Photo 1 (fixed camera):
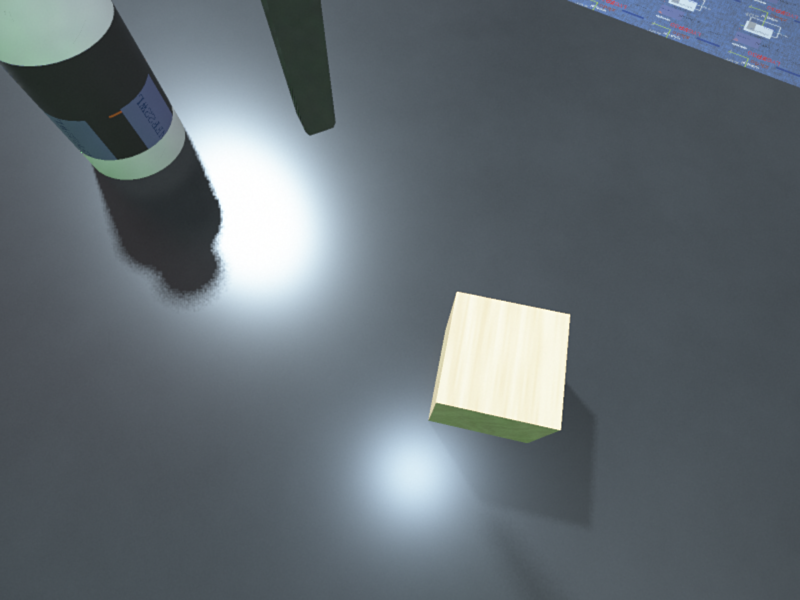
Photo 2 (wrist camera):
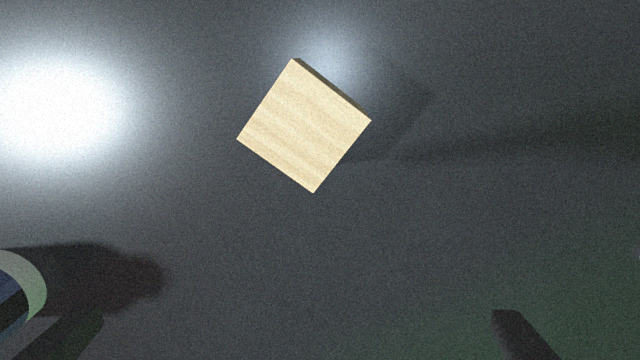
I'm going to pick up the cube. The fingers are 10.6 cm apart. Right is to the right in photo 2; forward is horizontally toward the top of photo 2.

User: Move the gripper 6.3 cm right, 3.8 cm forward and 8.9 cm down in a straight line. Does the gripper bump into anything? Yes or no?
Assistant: Yes
